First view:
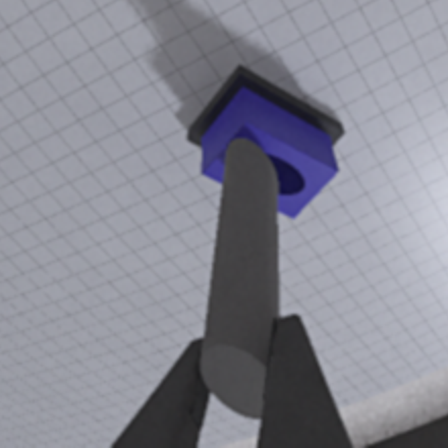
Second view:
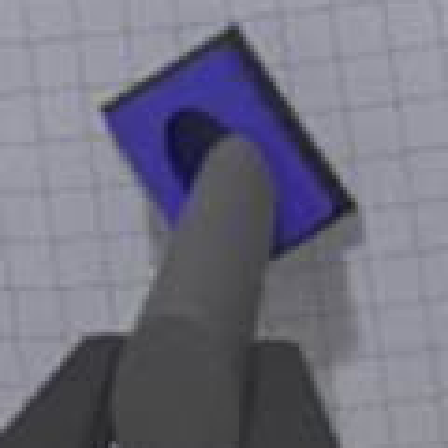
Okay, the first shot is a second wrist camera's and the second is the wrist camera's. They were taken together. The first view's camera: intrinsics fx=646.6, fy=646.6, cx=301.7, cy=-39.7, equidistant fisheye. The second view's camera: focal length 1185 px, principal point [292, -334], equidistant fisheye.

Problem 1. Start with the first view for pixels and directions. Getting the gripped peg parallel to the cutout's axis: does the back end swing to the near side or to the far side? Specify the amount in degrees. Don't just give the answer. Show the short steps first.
Tip at [252, 172]
50 mm back along its center line: [247, 261]
If it were straight, that would be at [261, 277]
The difference has a component of 15.7 px to the near side
At about 2.32 px/mm, that's 15.7 / 2.32 = 6.8 mm
Its back end leans asin(6.8 / 50) = 8° that way, so its tip points to the far side
Final answer: Far side, 8°
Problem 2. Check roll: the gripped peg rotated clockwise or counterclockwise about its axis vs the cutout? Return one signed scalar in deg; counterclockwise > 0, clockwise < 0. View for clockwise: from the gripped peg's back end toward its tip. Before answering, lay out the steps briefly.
Across its tip, its midline runs from [231, 179] to [272, 165]
Matched to the cutout, that would run from [239, 187] to [264, 157]
So it's rolled about 33° clockwise
Final answer: -33
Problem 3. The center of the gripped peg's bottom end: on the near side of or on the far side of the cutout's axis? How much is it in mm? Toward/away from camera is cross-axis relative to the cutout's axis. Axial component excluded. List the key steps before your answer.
Tip at [252, 172], cutout at [270, 174]
Gap along the axis ≈ 4.2 mm
Pushed straight in, it lands at [251, 165]
Its miss has a component of 10.7 px to the near side
Scale that way ≈ 2.17 px/mm
Offset = 10.7 / 2.17 = 4.9 mm
Final answer: Near side, 4.9 mm
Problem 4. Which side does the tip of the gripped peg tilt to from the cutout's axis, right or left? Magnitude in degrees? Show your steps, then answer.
Tip at [252, 172]
50 mm back along its center line: [247, 261]
If it were straight, that would be at [261, 277]
The difference has a component of 11.7 px left
At about 3.52 px/mm, that's 11.7 / 3.52 = 3.3 mm
Its back end leans asin(3.3 / 50) = 4° that way, so its tip points right
Final answer: Right, 4°
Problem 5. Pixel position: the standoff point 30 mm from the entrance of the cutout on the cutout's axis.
[278, 230]
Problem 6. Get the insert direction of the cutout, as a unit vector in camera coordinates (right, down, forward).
[-0.12, -0.34, 0.93]
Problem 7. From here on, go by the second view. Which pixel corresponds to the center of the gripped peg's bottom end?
[235, 205]
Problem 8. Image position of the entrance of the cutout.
[213, 170]
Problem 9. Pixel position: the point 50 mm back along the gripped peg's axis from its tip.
[211, 291]
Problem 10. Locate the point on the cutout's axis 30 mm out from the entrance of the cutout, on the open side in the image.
[194, 187]
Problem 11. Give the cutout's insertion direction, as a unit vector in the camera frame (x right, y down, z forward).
[0.05, 0.31, 0.95]
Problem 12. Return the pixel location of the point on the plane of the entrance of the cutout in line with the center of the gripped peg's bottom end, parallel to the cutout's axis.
[237, 202]
